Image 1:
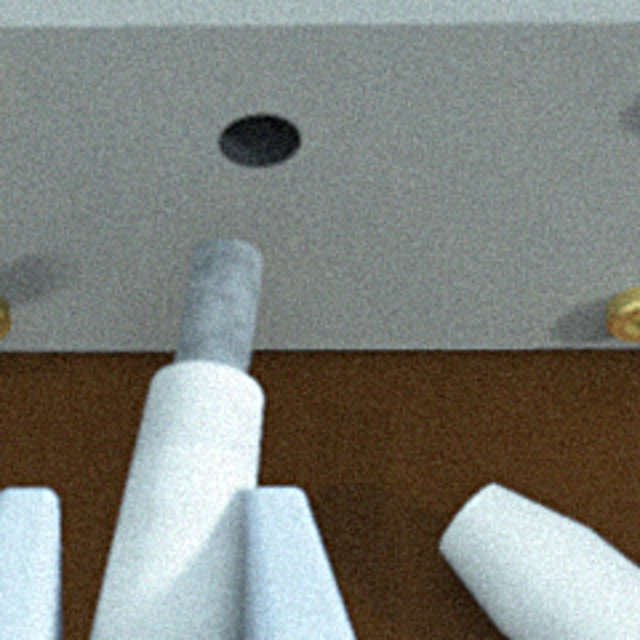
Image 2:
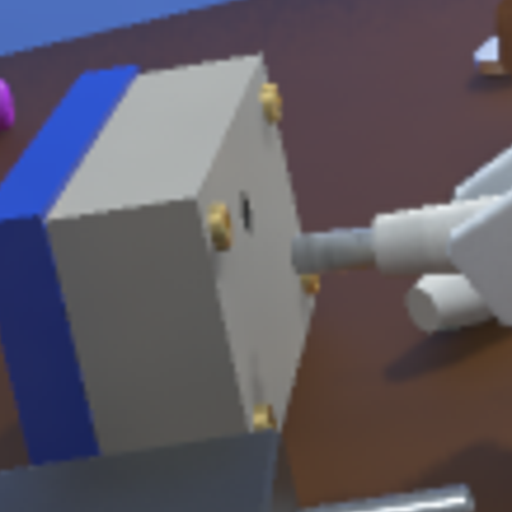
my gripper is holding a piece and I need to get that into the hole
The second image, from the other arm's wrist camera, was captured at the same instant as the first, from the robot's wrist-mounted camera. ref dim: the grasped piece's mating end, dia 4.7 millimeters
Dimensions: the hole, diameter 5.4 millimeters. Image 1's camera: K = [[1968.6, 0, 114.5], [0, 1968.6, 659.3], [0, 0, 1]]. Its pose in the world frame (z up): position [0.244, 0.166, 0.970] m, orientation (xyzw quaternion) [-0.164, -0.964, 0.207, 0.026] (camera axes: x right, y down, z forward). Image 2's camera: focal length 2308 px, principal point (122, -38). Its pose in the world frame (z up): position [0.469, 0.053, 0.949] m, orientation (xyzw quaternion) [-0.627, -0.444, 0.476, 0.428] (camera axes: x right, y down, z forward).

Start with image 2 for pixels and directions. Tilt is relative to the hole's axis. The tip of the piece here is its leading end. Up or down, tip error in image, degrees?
Up 2.2°

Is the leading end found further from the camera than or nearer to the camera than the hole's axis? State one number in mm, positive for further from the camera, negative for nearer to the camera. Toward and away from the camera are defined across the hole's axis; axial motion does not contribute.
0

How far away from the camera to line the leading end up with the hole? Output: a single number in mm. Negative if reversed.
0

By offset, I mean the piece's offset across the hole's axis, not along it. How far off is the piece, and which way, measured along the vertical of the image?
6 mm toward the bottom

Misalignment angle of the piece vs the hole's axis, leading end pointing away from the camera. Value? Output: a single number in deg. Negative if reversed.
8.2

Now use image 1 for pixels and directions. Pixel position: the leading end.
(227, 259)

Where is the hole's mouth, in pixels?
(259, 141)

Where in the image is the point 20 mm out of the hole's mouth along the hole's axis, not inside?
(267, 410)

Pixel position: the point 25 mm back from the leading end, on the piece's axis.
(174, 596)

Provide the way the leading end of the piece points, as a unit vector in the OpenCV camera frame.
[0.15, -0.90, 0.41]

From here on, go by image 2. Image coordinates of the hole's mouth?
(246, 213)

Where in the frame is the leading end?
(296, 255)

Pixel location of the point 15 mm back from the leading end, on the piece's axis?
(420, 242)

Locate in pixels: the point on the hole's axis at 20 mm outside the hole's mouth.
(414, 187)

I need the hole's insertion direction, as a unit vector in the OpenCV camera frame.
[-0.96, 0.18, 0.22]

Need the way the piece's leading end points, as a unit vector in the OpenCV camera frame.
[-0.92, 0.15, 0.36]

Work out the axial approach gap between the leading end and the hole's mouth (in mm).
5 mm

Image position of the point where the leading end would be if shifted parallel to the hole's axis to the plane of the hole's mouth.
(254, 262)

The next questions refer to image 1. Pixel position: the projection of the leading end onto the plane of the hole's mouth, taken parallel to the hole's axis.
(226, 195)
